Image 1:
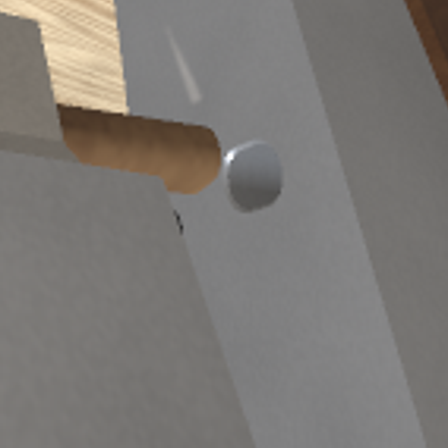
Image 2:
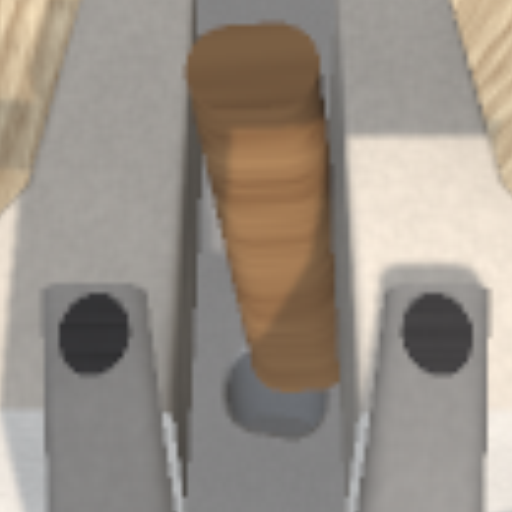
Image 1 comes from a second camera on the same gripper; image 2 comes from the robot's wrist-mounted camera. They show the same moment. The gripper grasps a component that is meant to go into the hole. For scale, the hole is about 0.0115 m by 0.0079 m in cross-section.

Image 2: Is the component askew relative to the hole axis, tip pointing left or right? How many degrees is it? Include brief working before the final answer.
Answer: Tip at (300, 351)
50 mm back along its center line: (256, 91)
If it were straight, that would be at (293, 96)
The difference has a component of 36.5 px left
At about 12.31 px/mm, that's 36.5 / 12.31 = 3.0 mm
Its back end leans asin(3.0 / 50) = 3° that way, so its tip points right
So: Right, 3 deg

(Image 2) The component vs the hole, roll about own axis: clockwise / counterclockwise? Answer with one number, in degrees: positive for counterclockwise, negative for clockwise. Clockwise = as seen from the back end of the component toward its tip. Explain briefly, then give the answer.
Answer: Across its tip, its midline runs from (251, 353) to (350, 350)
Matched to the hole, that would run from (251, 345) to (350, 357)
So it's rolled about 8° counterclockwise
So: 8
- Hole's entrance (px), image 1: (251, 175)
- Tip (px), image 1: (197, 160)
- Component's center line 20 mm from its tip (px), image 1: (65, 141)
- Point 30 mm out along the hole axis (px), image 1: (69, 146)
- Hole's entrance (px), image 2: (276, 389)
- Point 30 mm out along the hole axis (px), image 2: (268, 268)
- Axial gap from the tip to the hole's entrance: 11.6 mm
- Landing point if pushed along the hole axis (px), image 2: (302, 394)
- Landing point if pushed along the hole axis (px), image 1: (265, 171)

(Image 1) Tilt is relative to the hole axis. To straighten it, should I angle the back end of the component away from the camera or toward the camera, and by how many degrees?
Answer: Toward the camera, 3 degrees

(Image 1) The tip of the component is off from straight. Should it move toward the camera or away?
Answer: away
